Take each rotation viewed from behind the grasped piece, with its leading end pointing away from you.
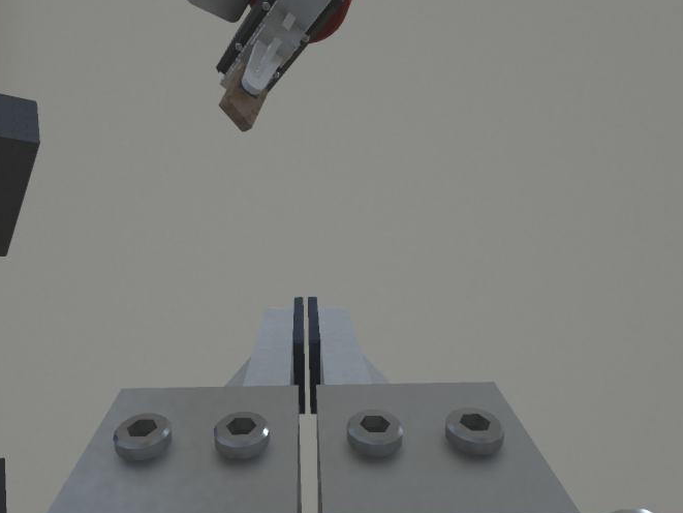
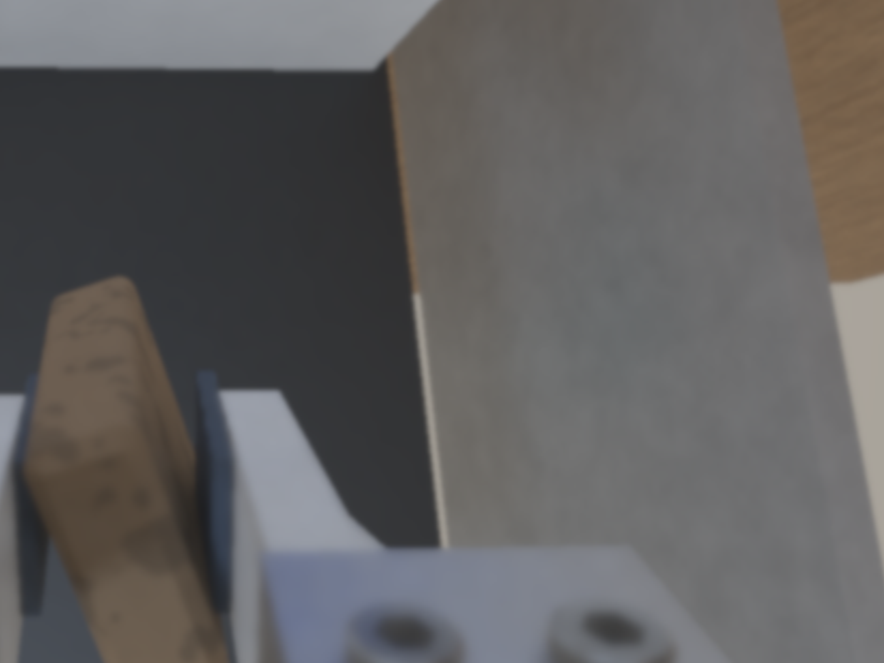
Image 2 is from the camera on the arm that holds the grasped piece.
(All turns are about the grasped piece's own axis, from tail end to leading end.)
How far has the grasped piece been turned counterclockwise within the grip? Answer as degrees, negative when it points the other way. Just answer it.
18
